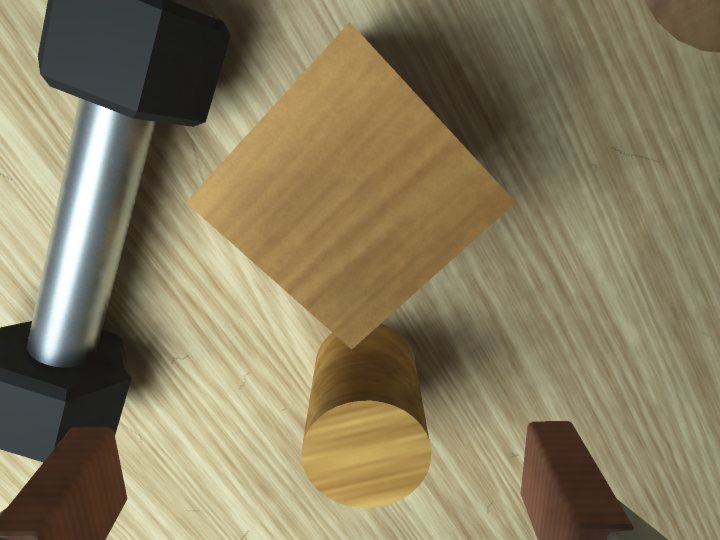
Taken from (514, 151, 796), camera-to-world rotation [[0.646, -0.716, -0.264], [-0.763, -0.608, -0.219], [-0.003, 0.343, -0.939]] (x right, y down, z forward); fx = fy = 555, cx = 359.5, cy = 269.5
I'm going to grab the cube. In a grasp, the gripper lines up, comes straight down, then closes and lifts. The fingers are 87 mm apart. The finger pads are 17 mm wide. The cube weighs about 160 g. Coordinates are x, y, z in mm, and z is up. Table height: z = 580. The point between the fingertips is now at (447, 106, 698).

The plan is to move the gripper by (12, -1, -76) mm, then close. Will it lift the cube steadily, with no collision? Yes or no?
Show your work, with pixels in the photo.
Open fingertips: (233, 295) and (489, 291)
Their height above the table: 42 mm
Way in: clear.
The fingers overlap it by 23 mm from their tips.
They meet a corner or a slope.
That's too steep for friction to hold.
Answer: No
